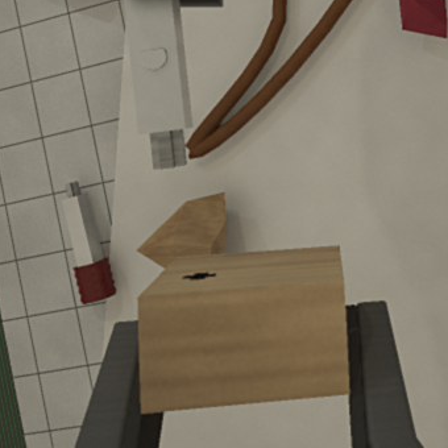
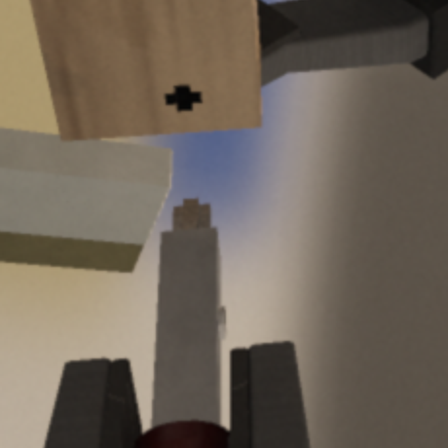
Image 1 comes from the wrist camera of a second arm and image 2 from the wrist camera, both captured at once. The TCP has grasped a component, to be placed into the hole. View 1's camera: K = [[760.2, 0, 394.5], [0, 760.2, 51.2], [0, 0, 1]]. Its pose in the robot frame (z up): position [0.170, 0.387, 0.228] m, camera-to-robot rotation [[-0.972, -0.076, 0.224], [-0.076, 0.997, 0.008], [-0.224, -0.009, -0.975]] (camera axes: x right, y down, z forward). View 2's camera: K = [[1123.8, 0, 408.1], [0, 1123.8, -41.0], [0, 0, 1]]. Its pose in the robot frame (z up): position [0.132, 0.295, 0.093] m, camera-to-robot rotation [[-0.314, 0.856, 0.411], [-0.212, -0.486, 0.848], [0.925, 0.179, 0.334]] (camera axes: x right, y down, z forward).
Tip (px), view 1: (170, 167)
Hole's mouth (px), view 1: (199, 276)
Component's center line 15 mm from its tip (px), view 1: (160, 70)
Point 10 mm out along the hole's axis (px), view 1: (197, 211)
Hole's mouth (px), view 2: (183, 98)
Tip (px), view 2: (192, 209)
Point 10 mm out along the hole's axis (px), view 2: (180, 150)
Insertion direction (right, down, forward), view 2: [-0.12, -0.60, 0.79]
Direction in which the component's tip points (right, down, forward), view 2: [-0.12, -0.65, 0.75]
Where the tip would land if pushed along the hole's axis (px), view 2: (195, 115)
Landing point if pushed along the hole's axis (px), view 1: (174, 280)

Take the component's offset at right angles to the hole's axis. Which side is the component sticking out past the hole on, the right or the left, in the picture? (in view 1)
left

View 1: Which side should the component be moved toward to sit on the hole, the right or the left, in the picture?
right

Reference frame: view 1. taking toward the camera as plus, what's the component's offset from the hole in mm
+0.8 mm

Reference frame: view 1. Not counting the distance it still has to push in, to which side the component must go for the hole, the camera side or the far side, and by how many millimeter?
To the far side, 0.8 mm.

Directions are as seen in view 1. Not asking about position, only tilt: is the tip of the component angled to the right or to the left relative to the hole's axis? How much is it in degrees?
4 degrees right

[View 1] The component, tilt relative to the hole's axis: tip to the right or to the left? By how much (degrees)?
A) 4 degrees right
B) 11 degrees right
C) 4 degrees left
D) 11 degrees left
A

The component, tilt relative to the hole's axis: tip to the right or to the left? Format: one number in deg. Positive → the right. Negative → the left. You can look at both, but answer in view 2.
-1

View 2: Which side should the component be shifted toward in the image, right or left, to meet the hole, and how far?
Left, 1.8 mm

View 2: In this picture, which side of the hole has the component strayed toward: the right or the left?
It has strayed toward the right.
